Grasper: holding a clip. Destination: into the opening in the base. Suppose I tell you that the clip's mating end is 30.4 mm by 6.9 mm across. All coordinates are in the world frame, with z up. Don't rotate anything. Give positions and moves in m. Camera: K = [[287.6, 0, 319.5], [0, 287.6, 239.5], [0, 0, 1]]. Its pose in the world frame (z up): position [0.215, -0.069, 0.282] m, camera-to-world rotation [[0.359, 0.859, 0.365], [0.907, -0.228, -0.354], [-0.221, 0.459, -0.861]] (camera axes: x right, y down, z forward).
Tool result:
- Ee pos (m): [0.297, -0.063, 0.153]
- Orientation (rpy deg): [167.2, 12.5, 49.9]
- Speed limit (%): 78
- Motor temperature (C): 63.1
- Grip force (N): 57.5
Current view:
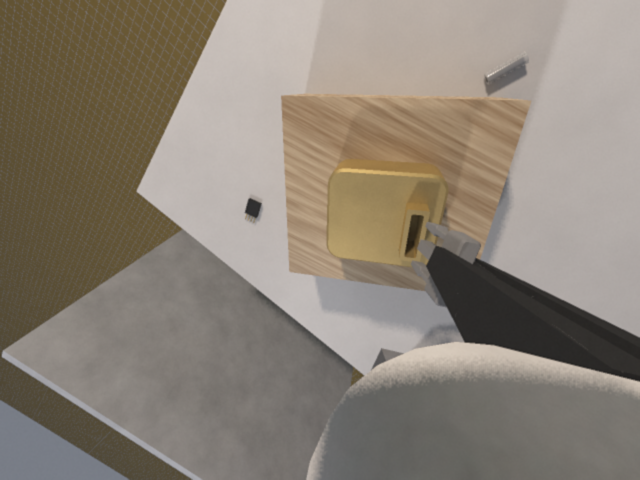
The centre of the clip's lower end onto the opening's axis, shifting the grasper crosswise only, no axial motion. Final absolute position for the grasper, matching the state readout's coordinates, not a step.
[0.300, -0.068, 0.153]
